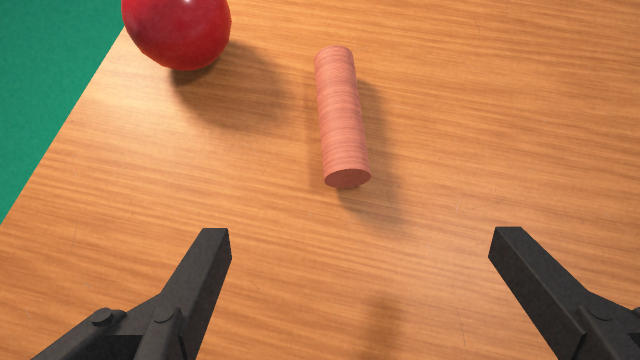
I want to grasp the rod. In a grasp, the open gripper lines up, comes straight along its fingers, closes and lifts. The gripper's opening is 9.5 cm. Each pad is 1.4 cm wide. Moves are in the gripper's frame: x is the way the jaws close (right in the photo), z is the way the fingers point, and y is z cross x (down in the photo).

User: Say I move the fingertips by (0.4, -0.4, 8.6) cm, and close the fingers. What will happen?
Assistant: It's held firmly, and lifts cleanly.
